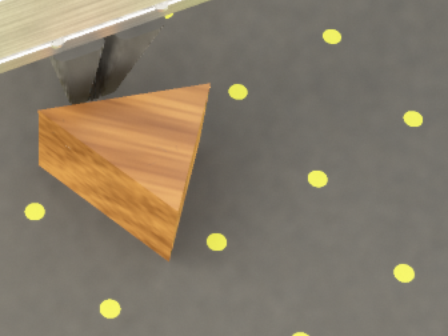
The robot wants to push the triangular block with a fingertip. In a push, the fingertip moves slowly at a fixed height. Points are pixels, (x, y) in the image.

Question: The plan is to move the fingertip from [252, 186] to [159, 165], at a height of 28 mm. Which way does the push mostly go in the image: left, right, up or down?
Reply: left

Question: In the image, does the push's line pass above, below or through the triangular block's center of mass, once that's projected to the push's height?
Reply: Below it

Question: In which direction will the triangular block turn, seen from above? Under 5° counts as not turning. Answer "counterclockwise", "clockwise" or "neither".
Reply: clockwise
